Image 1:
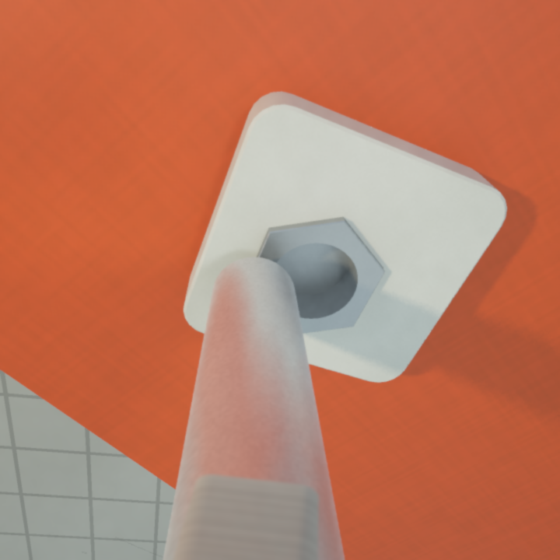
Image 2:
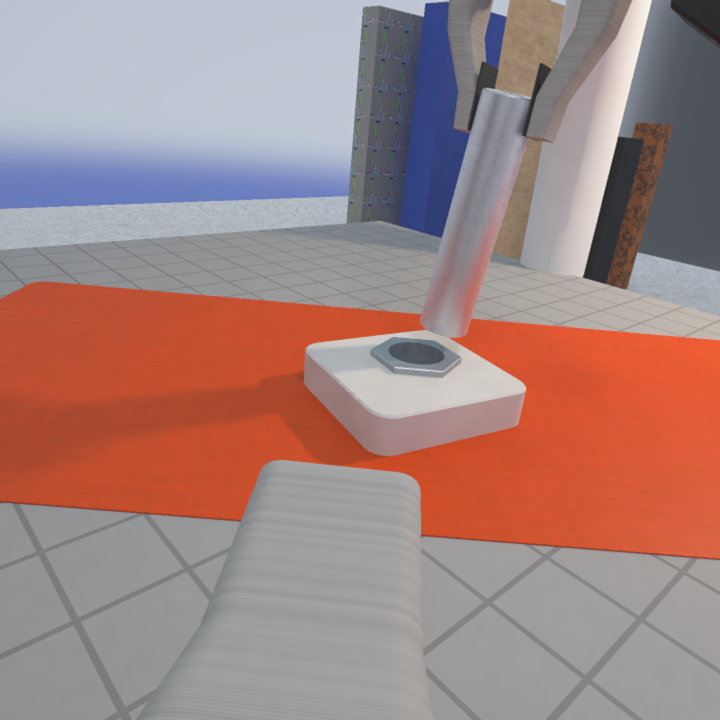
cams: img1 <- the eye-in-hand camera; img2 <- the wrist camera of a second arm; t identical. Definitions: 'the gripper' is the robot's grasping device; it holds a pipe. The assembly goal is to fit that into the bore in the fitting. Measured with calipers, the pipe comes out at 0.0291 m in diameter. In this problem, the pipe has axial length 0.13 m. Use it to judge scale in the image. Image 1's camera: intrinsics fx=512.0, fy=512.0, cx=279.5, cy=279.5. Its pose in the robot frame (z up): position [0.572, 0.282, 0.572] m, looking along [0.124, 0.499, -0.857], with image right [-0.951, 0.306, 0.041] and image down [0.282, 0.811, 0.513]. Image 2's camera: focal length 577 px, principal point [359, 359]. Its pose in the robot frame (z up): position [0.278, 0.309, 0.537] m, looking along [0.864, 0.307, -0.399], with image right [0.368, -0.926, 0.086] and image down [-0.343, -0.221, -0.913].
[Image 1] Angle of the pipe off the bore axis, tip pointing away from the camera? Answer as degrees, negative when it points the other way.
8
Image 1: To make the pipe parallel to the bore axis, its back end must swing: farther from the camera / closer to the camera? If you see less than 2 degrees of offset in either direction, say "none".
Farther
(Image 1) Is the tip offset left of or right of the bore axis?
Left
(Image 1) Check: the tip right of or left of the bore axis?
Left
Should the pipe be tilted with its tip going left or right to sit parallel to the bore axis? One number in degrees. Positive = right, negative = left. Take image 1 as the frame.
1
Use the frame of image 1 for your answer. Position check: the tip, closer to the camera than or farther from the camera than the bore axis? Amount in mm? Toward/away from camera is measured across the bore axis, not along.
4.4 mm closer
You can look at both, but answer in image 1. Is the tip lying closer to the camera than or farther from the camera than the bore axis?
Closer
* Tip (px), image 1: [253, 296]
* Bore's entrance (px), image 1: [313, 282]
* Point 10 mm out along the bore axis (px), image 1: [316, 297]
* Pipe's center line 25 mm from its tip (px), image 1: [253, 329]
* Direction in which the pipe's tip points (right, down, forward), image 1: [-0.05, -0.39, 0.92]
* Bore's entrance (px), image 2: [416, 352]
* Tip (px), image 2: [443, 326]
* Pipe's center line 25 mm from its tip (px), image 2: [454, 288]
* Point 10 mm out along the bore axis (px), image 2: [418, 337]
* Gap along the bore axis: 12.5 mm
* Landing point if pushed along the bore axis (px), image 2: [440, 345]
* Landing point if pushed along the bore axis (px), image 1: [253, 277]
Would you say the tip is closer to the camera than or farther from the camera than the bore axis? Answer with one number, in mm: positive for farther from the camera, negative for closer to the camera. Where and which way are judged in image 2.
18.1
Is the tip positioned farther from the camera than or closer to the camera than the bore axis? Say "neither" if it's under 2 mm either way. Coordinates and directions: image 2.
Farther
